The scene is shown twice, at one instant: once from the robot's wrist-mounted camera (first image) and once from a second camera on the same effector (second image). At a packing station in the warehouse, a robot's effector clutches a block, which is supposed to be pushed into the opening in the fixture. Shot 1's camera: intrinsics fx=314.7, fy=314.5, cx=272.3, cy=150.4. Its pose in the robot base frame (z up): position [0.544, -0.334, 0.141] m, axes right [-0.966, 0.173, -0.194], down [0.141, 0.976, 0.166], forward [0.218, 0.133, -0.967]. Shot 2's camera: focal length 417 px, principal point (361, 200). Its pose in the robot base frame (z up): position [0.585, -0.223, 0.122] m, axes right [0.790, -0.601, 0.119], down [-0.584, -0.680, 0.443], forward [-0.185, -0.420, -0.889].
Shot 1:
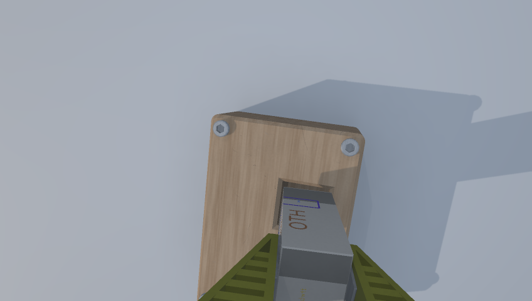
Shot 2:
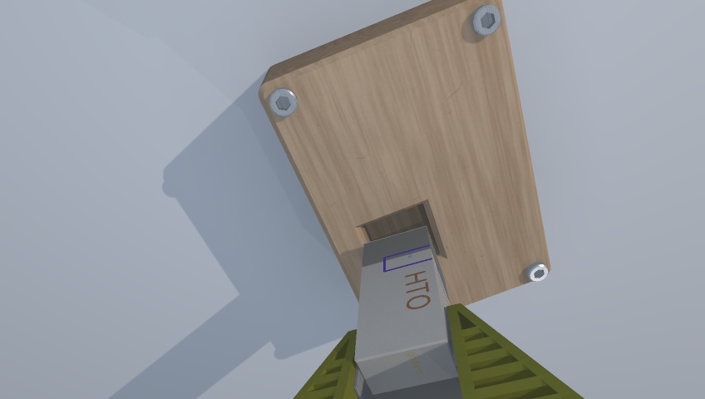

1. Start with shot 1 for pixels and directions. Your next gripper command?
Swing the block's tail end 9 degrees to the left and 2 degrees toward the viewer, pivoting on its tip. Shift the block 1.0 mm to the left and 1.5 mm away from the viewer. Then slide it straight in.
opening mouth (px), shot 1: (302, 208)
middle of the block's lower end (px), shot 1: (304, 211)
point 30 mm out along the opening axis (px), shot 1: (292, 241)
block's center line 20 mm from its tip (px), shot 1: (307, 237)
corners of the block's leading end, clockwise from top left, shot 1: (283, 186), (331, 192), (324, 235), (278, 229)
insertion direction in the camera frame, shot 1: [0.19, -0.17, 0.97]
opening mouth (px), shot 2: (402, 243)
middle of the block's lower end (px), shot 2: (404, 260)
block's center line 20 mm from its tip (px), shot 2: (408, 306)
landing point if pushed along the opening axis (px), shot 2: (400, 248)
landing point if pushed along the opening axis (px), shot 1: (305, 206)
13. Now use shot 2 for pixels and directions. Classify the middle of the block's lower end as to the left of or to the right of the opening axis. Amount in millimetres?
1.2 mm left
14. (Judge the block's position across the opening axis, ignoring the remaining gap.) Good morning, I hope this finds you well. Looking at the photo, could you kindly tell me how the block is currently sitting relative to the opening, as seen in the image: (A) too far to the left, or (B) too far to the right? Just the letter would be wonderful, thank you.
A
